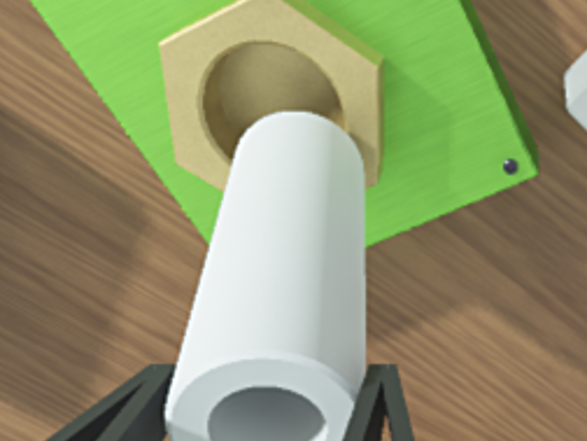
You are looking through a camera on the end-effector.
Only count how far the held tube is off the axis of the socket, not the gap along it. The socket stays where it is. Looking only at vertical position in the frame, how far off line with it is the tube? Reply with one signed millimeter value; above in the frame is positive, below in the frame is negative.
-11.8 mm
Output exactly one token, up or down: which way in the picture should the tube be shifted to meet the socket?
up
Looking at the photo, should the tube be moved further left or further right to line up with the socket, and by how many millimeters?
Further left, 5.5 mm
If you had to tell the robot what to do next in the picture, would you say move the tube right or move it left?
I'd say move it left.
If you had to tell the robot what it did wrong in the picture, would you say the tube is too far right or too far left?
I'd say it's too far right.
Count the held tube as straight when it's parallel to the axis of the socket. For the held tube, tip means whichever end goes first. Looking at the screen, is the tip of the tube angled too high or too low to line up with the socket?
Too high
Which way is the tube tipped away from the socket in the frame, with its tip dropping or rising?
rising
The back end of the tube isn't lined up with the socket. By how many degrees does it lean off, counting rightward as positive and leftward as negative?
+9°
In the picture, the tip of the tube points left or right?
left
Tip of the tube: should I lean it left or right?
Right.
